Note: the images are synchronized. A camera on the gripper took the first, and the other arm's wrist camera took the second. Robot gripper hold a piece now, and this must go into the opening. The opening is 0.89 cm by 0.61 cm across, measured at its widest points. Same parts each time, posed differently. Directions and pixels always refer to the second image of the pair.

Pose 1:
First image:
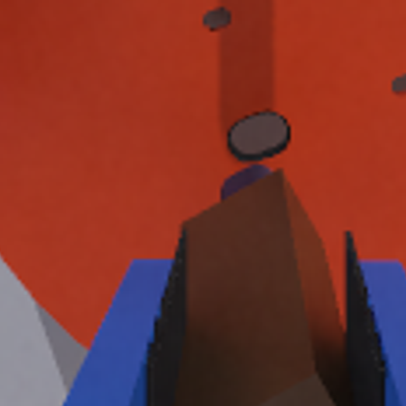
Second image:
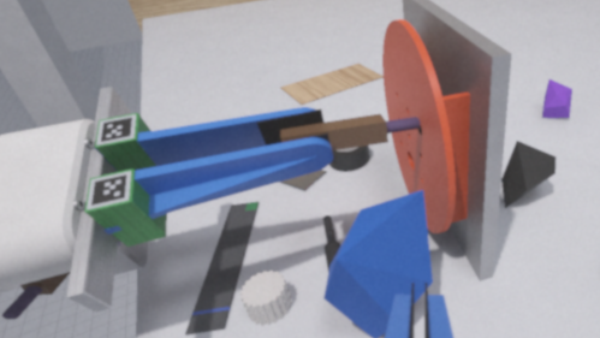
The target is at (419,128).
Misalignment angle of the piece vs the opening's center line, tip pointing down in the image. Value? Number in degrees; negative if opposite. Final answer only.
3

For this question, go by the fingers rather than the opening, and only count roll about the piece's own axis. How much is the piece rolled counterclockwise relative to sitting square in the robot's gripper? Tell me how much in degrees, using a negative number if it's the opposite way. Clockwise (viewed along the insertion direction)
29

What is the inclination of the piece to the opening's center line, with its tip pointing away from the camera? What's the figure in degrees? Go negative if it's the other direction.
0

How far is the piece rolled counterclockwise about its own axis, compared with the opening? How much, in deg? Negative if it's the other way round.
10

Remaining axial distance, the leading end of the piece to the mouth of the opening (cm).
0.2 cm

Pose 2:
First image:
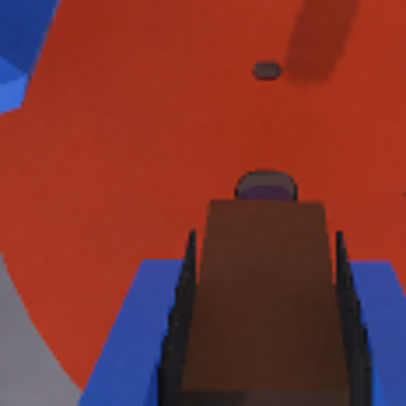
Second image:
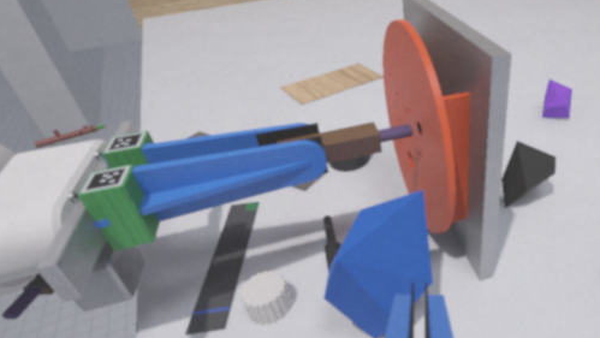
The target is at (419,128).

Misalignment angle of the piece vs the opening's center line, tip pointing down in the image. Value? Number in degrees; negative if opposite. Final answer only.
0

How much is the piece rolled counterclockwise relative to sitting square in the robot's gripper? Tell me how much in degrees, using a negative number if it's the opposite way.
0

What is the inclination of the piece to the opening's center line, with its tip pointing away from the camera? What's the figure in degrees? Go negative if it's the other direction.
0

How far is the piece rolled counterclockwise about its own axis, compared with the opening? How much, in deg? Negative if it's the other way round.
0

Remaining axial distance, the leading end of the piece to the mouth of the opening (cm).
0.5 cm

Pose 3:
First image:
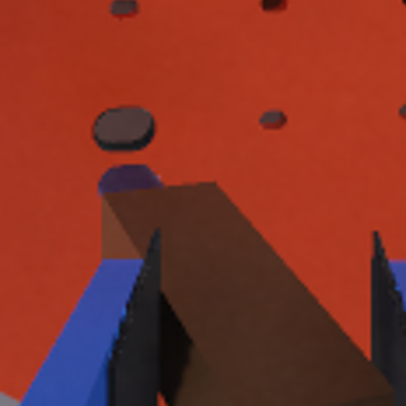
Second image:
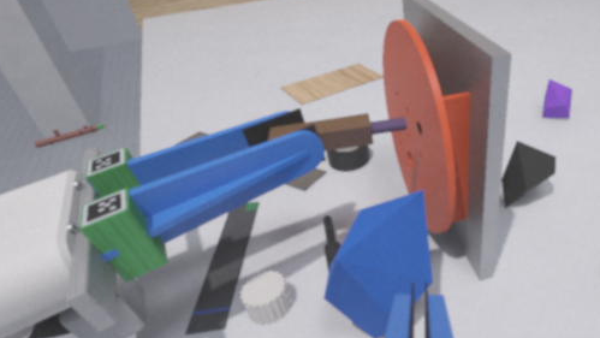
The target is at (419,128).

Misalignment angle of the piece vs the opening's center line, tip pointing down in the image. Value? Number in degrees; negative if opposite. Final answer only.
3

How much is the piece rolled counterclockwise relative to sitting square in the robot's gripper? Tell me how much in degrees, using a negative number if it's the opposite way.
-1

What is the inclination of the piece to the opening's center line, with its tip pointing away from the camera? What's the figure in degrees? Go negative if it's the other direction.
-6

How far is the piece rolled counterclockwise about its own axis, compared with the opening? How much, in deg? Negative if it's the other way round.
0

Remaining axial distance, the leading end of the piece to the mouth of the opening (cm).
0.8 cm

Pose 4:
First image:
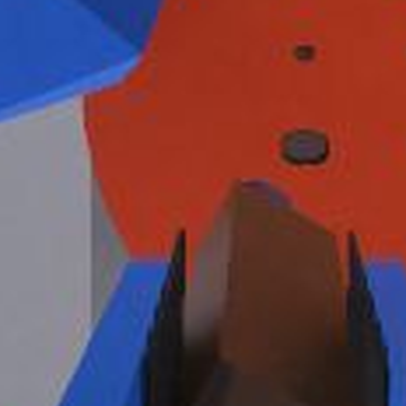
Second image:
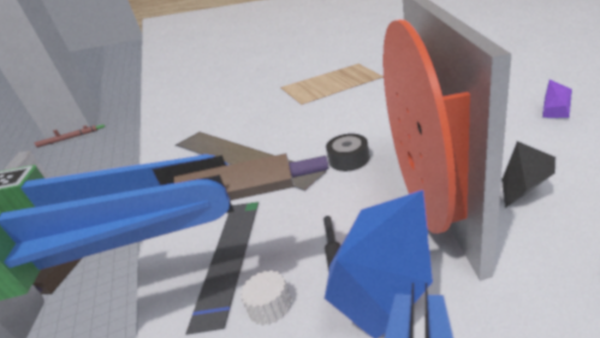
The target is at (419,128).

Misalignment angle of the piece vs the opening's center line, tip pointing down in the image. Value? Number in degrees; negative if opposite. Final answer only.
0

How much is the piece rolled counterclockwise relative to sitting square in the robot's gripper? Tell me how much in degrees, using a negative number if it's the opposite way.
-29

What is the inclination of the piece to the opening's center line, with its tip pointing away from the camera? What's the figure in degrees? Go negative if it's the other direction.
0

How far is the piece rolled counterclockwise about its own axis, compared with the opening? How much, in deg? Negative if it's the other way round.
-29

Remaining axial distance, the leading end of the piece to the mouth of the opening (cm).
5.4 cm
